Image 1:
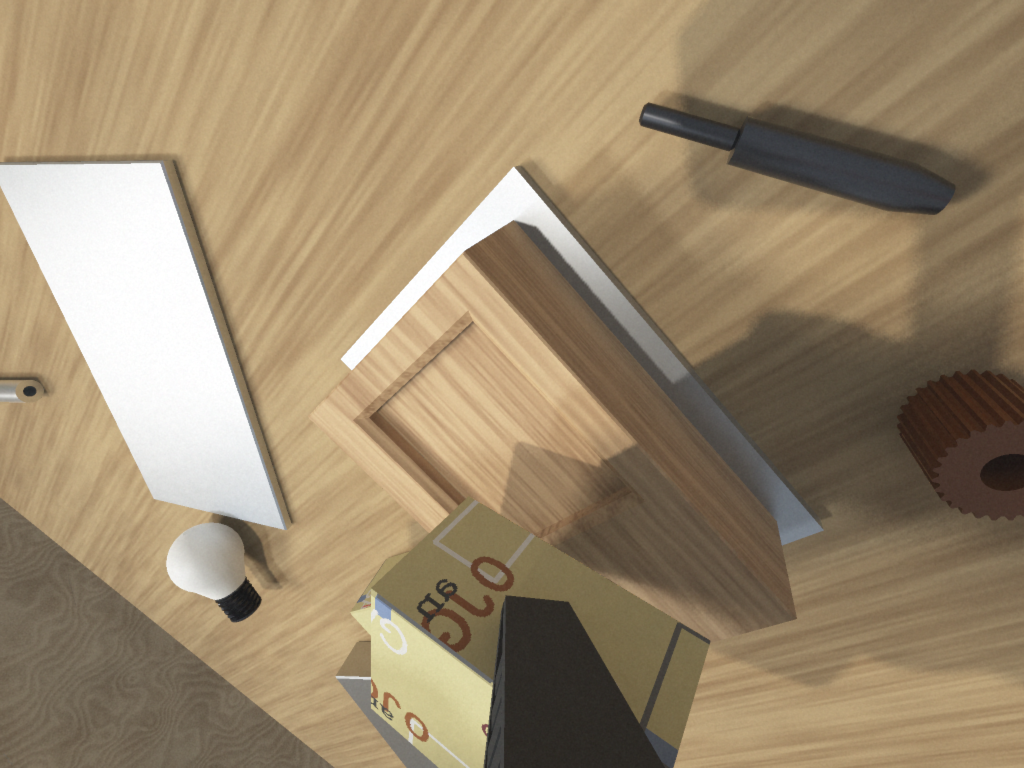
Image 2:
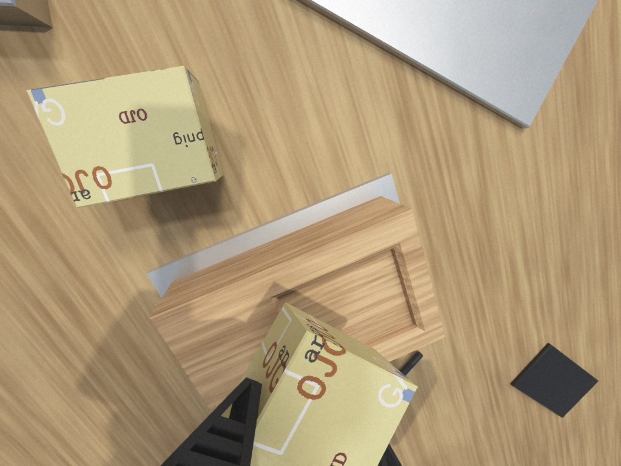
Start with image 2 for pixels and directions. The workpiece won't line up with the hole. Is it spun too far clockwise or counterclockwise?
It's spun 35° too far counterclockwise.
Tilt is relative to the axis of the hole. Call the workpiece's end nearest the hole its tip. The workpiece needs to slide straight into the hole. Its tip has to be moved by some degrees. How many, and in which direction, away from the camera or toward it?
10 degrees, toward the camera.
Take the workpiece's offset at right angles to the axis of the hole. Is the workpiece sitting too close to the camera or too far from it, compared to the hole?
Too far
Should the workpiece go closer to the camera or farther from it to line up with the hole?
Closer
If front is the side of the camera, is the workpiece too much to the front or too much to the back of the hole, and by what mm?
Too much to the back, 3.5 mm.
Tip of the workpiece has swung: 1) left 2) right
1
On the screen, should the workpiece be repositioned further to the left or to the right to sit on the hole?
It should be repositioned further to the right.
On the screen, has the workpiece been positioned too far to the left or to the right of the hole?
It has been positioned too far to the left.
